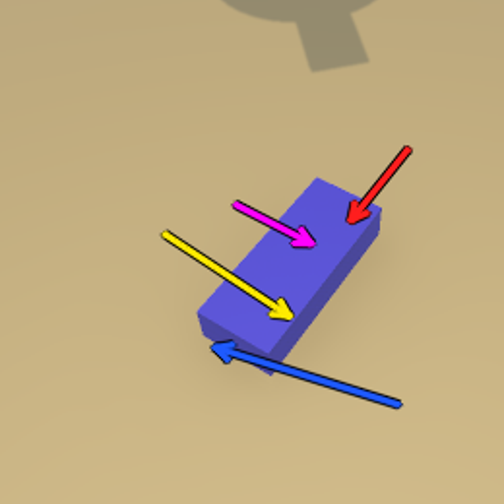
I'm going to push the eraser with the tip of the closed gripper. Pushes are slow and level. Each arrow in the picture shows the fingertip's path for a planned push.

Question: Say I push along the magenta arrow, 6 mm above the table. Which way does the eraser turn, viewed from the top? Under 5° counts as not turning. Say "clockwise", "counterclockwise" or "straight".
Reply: clockwise
